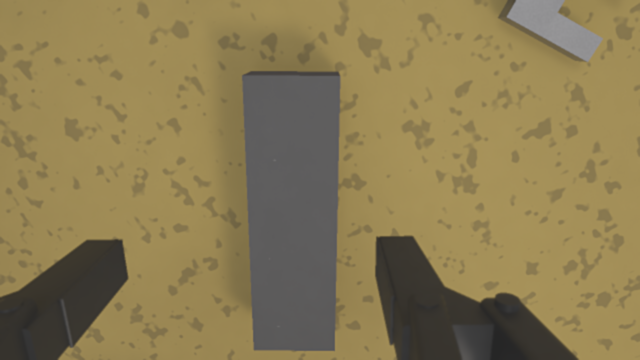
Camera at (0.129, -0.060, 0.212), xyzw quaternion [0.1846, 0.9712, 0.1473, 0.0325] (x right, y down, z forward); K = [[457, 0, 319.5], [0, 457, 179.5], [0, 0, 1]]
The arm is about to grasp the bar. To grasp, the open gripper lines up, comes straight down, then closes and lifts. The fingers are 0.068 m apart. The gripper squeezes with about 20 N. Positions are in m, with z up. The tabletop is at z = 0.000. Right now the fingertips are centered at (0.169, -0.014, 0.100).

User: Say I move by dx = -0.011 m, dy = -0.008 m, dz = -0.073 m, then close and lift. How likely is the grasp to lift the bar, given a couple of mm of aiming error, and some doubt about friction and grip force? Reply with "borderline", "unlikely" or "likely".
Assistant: unlikely

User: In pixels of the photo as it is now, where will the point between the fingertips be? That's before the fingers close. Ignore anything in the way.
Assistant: (293, 151)

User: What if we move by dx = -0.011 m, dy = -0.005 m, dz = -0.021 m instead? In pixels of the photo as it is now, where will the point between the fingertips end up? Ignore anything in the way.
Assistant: (286, 200)
